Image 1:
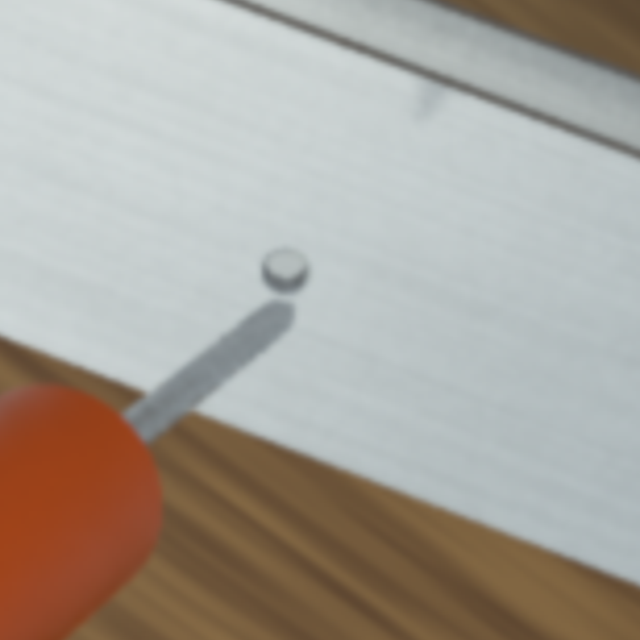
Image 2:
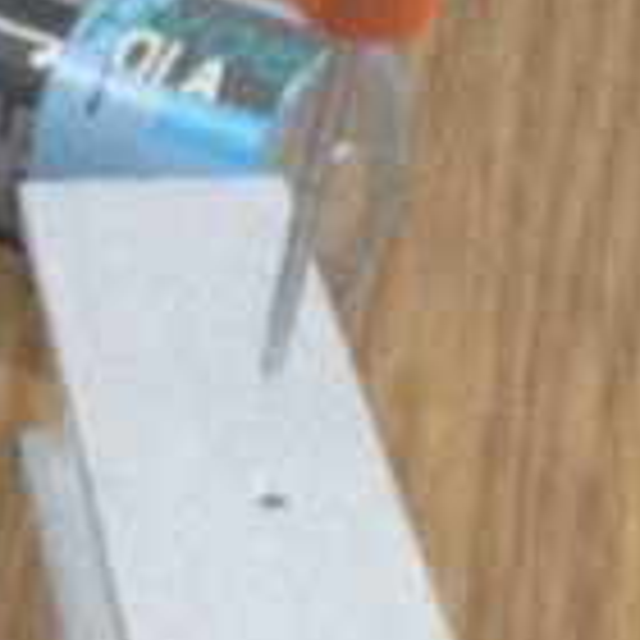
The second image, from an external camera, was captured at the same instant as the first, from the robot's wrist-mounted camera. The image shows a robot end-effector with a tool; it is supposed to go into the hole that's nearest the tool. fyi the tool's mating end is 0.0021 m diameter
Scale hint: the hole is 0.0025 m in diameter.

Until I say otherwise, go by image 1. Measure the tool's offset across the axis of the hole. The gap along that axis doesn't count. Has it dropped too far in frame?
No
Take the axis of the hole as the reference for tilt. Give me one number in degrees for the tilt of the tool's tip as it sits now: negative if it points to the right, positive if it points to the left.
-16°
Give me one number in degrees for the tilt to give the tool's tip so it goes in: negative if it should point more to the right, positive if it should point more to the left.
+16°
